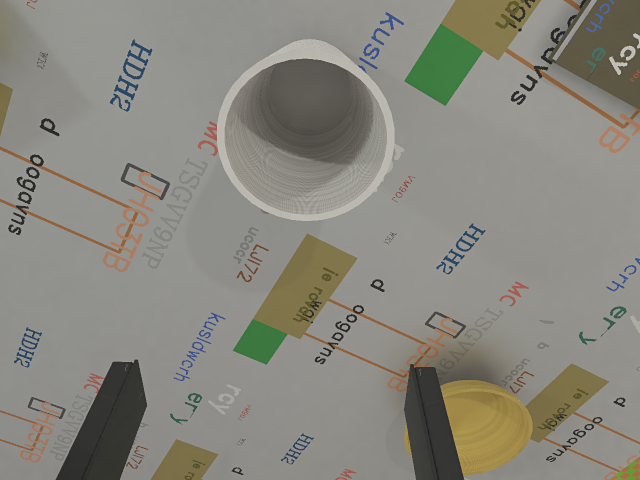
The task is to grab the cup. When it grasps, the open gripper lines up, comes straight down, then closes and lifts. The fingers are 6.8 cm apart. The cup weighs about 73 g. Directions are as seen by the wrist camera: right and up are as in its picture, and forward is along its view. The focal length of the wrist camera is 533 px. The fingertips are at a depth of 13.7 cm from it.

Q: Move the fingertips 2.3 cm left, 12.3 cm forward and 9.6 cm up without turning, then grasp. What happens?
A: It's held firmly, and lifts cleanly.
